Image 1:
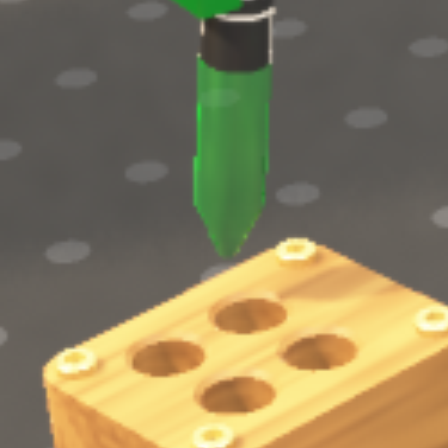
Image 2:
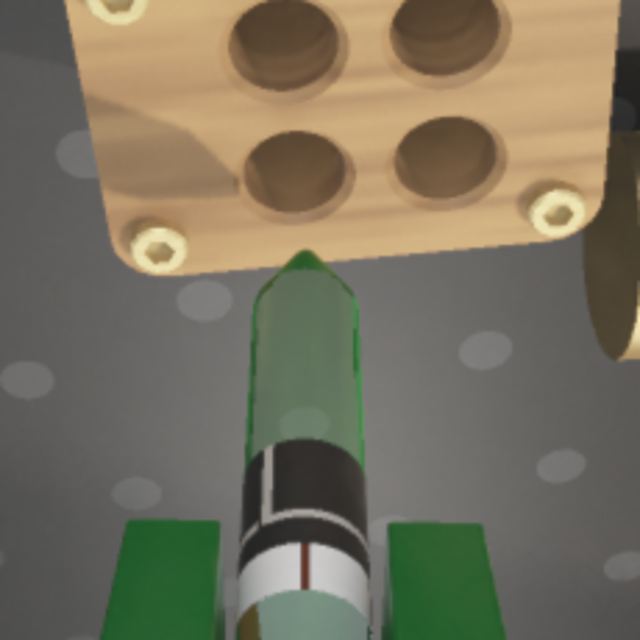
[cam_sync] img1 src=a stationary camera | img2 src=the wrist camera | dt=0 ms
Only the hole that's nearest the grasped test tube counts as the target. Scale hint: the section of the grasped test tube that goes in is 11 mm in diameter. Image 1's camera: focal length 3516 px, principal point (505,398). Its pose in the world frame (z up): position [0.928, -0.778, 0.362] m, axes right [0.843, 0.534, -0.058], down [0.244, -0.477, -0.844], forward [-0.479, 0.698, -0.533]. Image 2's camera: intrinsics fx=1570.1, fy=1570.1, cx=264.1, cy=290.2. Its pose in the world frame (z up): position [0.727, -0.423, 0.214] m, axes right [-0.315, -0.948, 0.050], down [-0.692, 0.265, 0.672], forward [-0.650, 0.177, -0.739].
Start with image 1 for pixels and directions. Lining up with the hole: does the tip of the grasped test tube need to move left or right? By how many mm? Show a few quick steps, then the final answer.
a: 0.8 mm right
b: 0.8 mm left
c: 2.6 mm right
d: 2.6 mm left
Leading end at (227,253), hole at (250,311)
Gap along the axis ≈ 9.6 mm
Pushed straight in, it lands at (233,304)
Its miss has a component of 15.9 px left
Scale that way ≈ 6.23 px/mm
Offset = 15.9 / 6.23 = 2.6 mm
Answer: c

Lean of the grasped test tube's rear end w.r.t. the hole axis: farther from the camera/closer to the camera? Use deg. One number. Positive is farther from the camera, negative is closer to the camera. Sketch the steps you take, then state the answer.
If it were straight, the grasped test tube would be seen about 61° from end-on
It's seen about 57° from end-on
Its rear end leans 61 - 57 = 4° closer to the camera, so its leading end points farther from the camera
Answer: -4

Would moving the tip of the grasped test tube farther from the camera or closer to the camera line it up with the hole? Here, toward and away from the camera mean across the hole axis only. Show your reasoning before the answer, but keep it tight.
Image 1: leading end at (227,253), hole at (250,311)
Image 2: leading end at (305,259), hole at (294,178)
Let g be the gap along the axis, d the offset away from image 1's camera, and s the offset to the right in image 1
s ≈ -2.6 mm
In image 1 it looks 9.7 mm out along the axis: 0.86 g + 0.51 d = 9.7
In image 2 it looks 0.3 mm across the axis (right is positive): -0.61 d - 0.79 s = 0.3
Solving: g = 9.6 mm, d = 2.9 mm
Answer: Closer

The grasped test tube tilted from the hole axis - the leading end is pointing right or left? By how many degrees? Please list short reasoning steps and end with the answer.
Leading end at (227,253)
30 mm back along its center line: (234,92)
If it were straight, that would be at (208,87)
The difference has a component of 25.3 px right
At about 6.46 px/mm, that's 25.3 / 6.46 = 3.9 mm
Its rear end leans asin(3.9 / 30) = 7° that way, so its leading end points left
Answer: 7 deg left
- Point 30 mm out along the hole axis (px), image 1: (231,148)
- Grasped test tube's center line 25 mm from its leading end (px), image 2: (304,404)
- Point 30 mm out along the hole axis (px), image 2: (314,367)
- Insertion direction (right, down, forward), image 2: [-0.05, -0.67, 0.74]
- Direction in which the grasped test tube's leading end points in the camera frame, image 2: [0.03, -0.57, 0.82]
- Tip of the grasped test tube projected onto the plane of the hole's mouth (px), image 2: (300,204)
